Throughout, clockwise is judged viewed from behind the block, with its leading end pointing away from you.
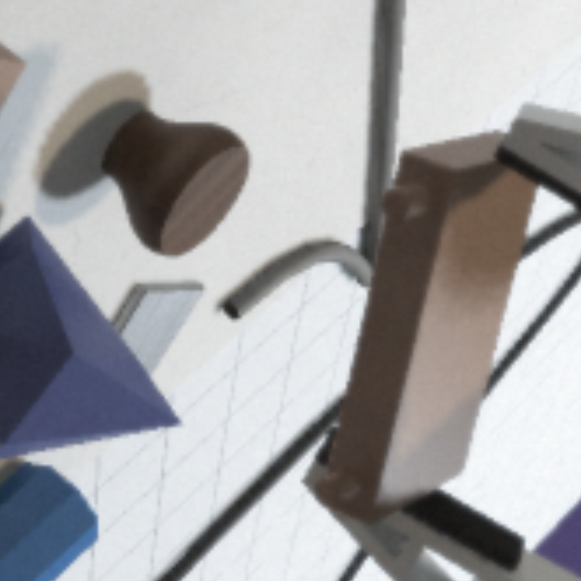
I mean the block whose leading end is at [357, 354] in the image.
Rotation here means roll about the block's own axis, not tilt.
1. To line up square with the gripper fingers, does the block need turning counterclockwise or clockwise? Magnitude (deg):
counterclockwise, 17°
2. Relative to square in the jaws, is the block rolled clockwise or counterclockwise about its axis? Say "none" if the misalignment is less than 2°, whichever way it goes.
clockwise
